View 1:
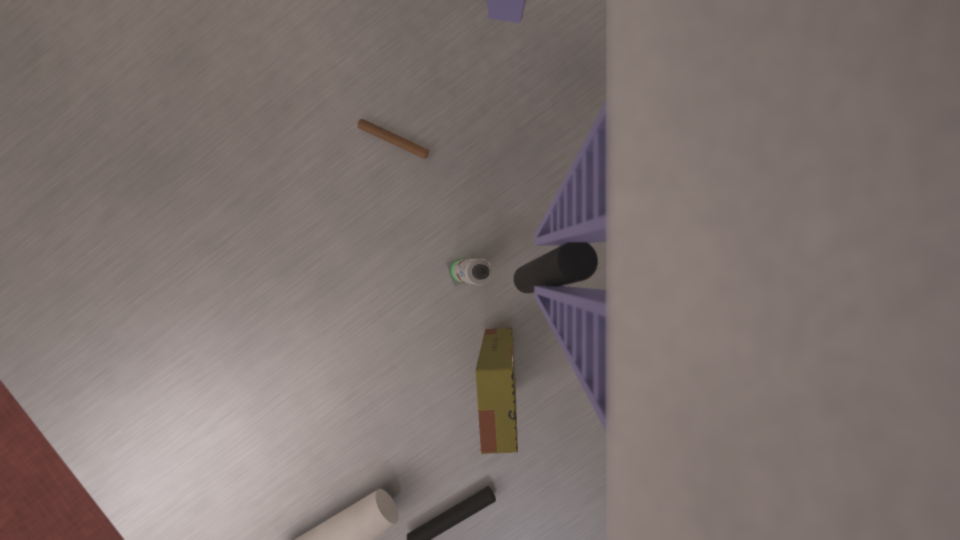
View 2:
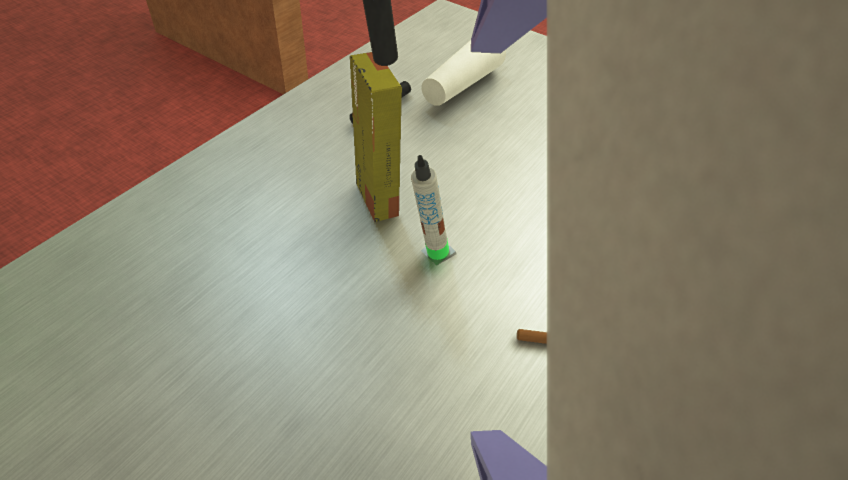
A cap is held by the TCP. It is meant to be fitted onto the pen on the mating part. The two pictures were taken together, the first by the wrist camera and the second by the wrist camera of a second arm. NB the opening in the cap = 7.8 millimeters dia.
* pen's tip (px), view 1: [484, 272]
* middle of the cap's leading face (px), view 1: [527, 279]
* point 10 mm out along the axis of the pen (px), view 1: [488, 272]
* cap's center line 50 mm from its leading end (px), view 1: [568, 263]
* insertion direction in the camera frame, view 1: [-0.16, 0.00, 0.99]
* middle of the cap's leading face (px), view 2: [385, 57]
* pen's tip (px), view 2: [419, 156]
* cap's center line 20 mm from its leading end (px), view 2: [379, 14]
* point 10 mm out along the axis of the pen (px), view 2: [416, 141]
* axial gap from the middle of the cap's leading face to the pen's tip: 57.1 mm
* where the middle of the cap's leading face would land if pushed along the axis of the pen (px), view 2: [407, 157]
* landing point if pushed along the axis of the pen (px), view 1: [496, 276]
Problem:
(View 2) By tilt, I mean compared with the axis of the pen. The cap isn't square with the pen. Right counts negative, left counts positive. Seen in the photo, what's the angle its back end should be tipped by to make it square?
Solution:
3°
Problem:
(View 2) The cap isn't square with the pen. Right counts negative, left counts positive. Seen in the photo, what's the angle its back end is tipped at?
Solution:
-3°
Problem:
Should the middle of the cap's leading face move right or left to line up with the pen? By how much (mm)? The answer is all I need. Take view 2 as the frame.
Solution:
right, 5.7 mm
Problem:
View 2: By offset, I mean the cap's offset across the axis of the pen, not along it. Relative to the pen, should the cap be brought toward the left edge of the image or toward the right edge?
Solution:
It should be brought toward the right edge.
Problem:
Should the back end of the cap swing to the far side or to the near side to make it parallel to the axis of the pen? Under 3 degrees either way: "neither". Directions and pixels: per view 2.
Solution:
far side
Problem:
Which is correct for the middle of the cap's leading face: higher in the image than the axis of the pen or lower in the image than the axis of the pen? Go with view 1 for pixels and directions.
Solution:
lower
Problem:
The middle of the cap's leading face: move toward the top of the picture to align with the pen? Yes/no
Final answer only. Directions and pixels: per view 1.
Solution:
yes
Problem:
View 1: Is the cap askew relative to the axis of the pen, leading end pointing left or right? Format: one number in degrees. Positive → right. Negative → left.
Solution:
+2
